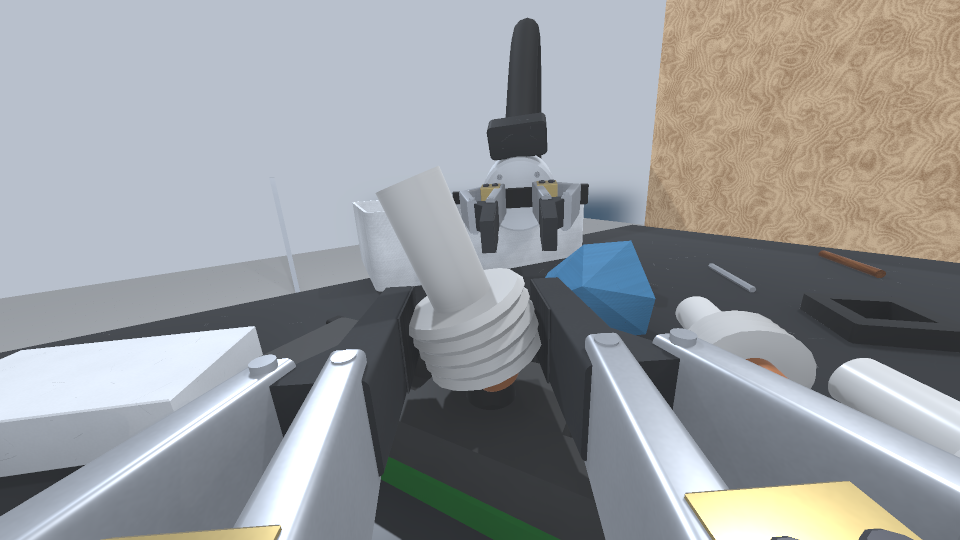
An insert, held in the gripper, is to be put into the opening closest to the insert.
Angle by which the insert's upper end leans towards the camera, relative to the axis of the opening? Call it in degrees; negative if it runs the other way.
3
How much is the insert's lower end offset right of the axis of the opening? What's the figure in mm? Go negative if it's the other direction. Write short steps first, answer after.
Tip at [498, 376], opening at [491, 392]
Gap along the axis ≈ 4.7 mm
Pushed straight in, it lands at [499, 387]
Its miss has a component of 8.5 px right
Scale that way ≈ 2.92 px/mm
Offset = 8.5 / 2.92 = 2.9 mm
Answer: 2.9
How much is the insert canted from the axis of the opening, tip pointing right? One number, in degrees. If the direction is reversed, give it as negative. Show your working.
Tip at [498, 376]
50 mm back along its center line: [438, 245]
If it were straight, that would be at [493, 231]
The difference has a component of 55.5 px left
At about 3.38 px/mm, that's 55.5 / 3.38 = 16.4 mm
Its upper end leans asin(16.4 / 50) = 19° that way, so its tip points right
Answer: 19
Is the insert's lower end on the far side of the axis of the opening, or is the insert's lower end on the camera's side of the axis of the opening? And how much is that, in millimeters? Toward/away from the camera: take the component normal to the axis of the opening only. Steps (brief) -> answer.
Tip at [498, 376], opening at [491, 392]
Gap along the axis ≈ 4.7 mm
Pushed straight in, it lands at [499, 387]
Its miss has a component of 4.6 px away from the camera
Scale that way ≈ 1.89 px/mm
Offset = 4.6 / 1.89 = 2.4 mm
Answer: 2.4 mm to the far side
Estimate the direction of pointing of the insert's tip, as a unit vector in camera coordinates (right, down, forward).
[0.38, 0.87, 0.32]
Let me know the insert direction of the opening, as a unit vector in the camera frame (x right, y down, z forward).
[0.05, 0.96, 0.29]
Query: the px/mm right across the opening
2.9
